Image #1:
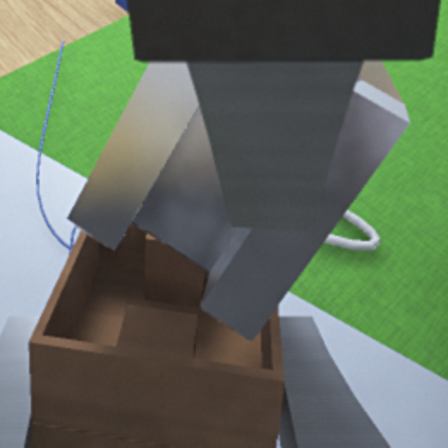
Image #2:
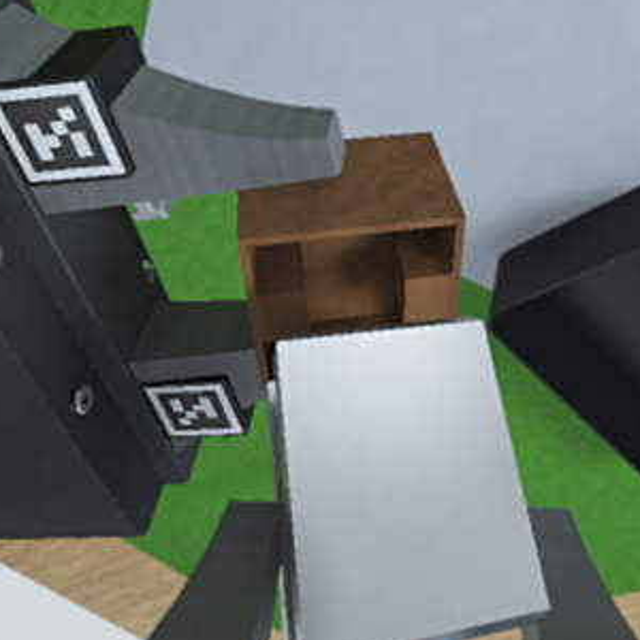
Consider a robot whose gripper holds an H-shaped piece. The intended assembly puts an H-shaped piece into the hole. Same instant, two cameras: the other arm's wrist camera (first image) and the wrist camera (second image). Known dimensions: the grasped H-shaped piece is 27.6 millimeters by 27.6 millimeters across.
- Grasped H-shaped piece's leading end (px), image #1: (177, 228)
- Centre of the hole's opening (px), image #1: (169, 273)
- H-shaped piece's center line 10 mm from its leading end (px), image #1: (208, 177)
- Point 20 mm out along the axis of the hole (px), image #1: (174, 156)
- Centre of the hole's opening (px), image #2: (356, 308)
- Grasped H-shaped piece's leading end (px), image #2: (364, 352)
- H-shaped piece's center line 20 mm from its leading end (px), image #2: (385, 499)
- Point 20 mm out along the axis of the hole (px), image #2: (375, 418)
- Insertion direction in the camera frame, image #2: [-0.18, -0.57, 0.80]
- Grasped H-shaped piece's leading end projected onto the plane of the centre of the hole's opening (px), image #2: (357, 312)
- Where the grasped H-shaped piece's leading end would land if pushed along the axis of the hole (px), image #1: (175, 273)
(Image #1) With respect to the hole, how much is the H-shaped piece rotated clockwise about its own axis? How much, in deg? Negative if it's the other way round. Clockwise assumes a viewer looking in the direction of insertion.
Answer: 8
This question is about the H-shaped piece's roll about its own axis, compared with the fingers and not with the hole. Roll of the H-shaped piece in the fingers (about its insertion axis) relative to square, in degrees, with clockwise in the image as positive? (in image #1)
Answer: 13°
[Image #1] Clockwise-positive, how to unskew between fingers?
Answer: -13°
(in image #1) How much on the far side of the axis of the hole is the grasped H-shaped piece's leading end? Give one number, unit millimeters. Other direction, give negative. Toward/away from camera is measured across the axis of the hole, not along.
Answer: -0.1
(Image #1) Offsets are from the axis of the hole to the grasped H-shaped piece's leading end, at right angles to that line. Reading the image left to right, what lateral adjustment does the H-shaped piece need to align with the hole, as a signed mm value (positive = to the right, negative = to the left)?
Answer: -0.9 mm
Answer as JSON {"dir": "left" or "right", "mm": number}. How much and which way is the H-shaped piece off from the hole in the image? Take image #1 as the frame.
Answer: {"dir": "right", "mm": 0.9}
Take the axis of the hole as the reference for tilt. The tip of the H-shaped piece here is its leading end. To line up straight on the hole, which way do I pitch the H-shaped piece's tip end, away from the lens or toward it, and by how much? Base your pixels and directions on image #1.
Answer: Toward the lens, 2°
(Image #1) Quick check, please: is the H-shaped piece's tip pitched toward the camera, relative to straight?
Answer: No
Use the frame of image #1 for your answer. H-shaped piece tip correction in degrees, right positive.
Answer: 25
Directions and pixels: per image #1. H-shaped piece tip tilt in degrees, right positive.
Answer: -25
